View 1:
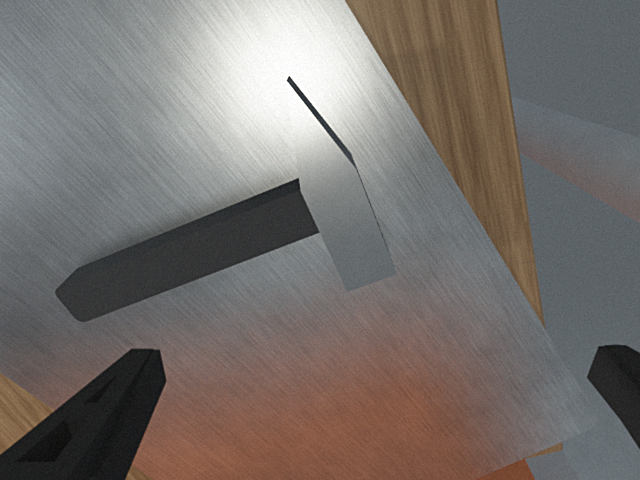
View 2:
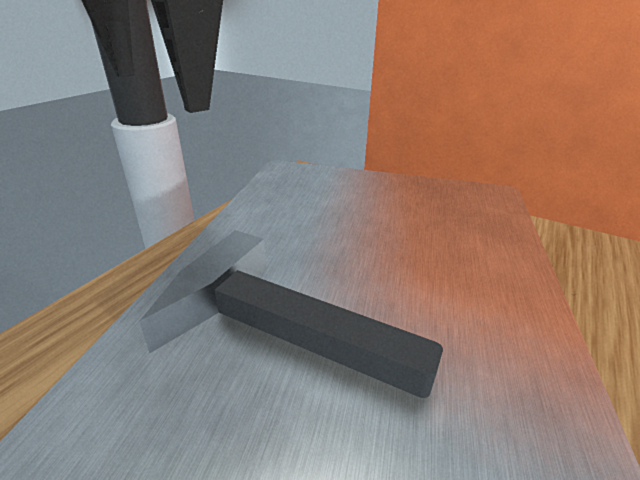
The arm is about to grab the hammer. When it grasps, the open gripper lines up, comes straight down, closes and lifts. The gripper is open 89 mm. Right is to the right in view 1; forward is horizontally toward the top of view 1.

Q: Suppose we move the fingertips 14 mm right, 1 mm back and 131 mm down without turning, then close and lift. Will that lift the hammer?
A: Yes.
